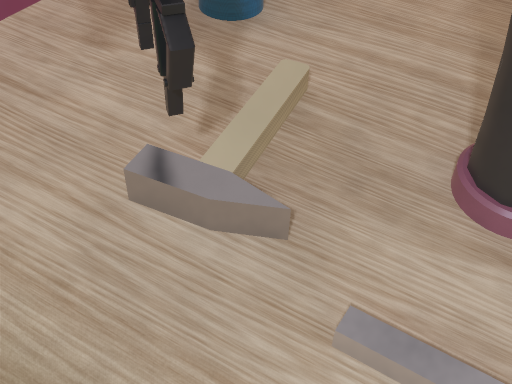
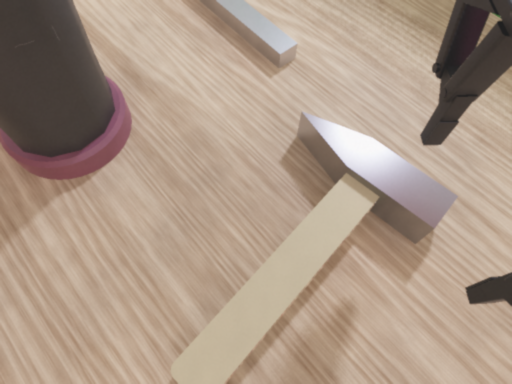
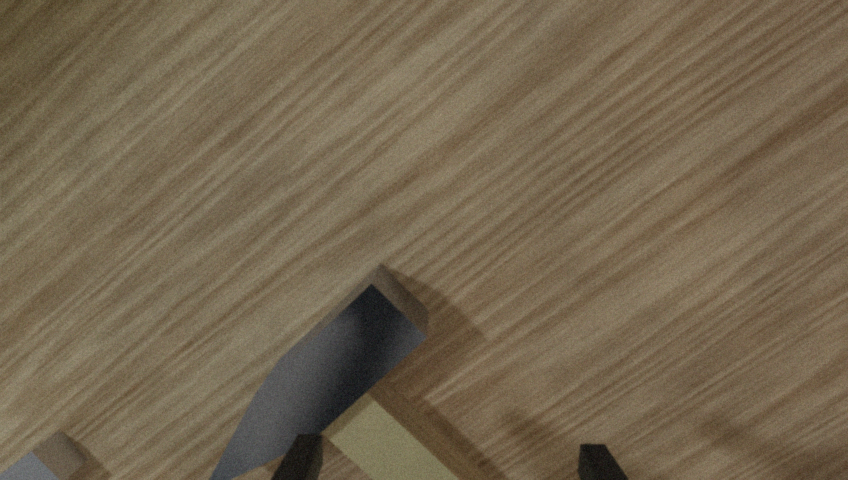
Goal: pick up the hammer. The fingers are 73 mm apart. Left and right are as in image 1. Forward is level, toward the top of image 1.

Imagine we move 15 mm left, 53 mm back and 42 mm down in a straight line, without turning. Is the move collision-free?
Yes
